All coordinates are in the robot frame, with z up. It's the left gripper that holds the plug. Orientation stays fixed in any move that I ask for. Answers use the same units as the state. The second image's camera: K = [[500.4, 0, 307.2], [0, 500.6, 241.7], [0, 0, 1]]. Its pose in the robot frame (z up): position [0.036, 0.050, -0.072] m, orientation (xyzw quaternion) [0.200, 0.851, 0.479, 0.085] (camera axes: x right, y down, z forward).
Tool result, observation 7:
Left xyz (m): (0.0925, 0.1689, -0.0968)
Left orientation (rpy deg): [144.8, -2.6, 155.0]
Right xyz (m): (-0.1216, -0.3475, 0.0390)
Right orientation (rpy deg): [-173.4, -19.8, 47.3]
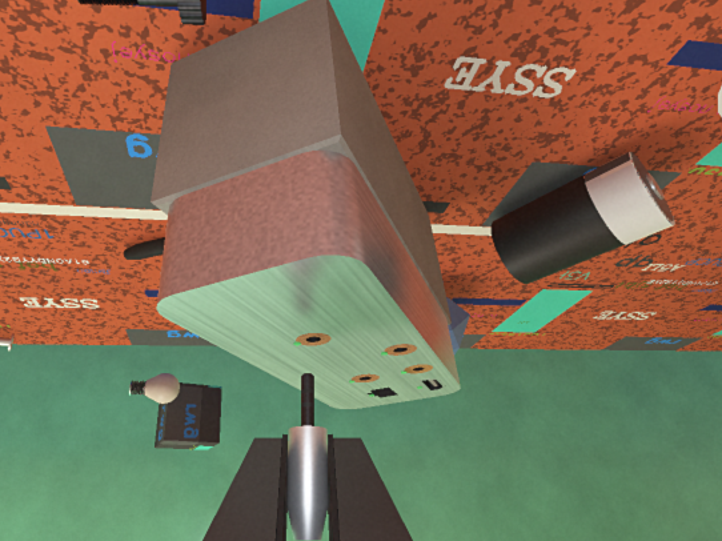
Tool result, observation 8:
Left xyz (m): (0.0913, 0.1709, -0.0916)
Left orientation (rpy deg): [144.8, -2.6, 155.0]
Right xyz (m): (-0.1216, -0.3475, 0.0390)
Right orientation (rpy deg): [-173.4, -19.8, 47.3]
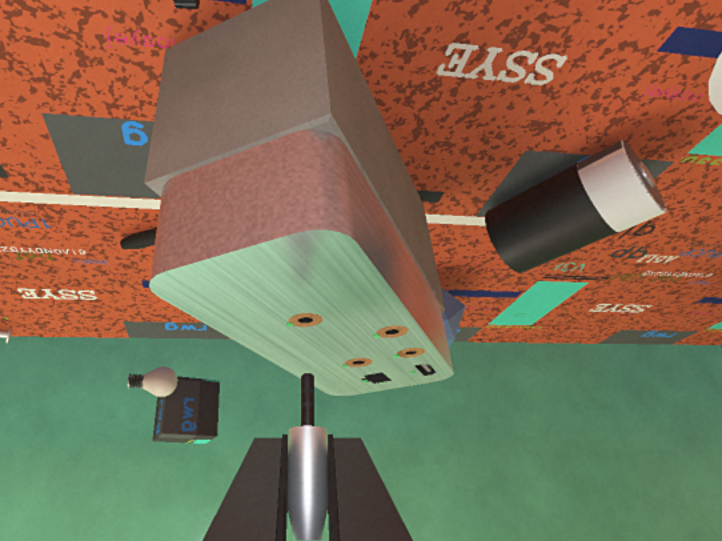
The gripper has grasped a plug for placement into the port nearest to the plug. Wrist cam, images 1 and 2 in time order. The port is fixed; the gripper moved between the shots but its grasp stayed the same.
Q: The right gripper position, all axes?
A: (-0.1216, -0.3475, 0.0390)
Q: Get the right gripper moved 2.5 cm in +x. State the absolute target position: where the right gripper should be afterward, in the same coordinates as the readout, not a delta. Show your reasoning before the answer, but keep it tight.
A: Now at (-0.1216, -0.3475, 0.0390)
Move by (0.0250, 0.0000, 0.0000)
x: -0.1216 + 0.0250 = -0.0966
y: -0.3475 + 0.0000 = -0.3475
z: 0.0390 + 0.0000 = 0.0390
So: (-0.0966, -0.3475, 0.0390)
